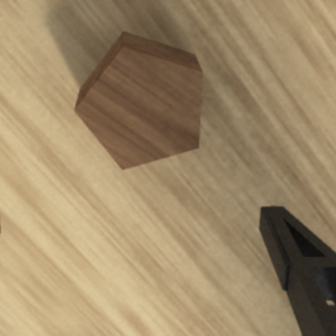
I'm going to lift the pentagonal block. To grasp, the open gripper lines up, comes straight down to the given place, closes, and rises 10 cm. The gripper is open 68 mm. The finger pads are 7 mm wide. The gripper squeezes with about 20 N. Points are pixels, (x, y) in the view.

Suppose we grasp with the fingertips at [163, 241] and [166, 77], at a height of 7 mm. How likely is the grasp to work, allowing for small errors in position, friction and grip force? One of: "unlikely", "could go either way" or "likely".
unlikely
